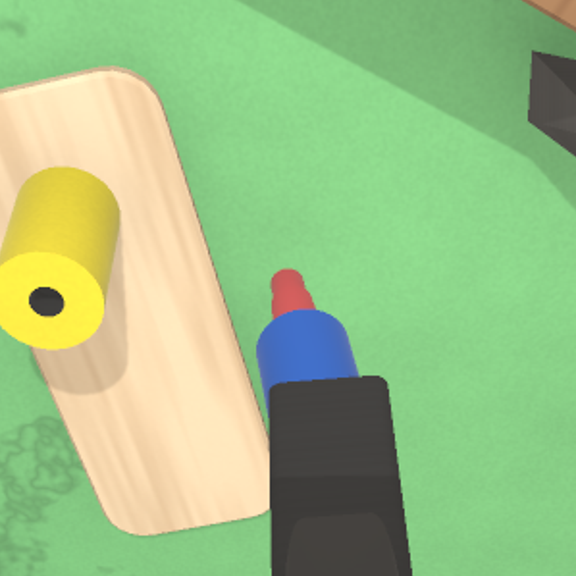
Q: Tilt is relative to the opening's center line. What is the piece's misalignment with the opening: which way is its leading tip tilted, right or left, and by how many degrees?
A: Left, 7 degrees
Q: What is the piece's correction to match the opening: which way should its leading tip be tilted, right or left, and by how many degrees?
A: Right, 7 degrees
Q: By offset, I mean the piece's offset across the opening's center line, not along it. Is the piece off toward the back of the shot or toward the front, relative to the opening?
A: Toward the front
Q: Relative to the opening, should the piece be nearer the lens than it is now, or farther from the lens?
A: Farther
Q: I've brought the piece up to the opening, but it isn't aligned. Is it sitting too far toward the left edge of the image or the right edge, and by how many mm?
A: The right edge, 29 mm
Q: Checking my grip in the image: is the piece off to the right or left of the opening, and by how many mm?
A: Right, 29 mm
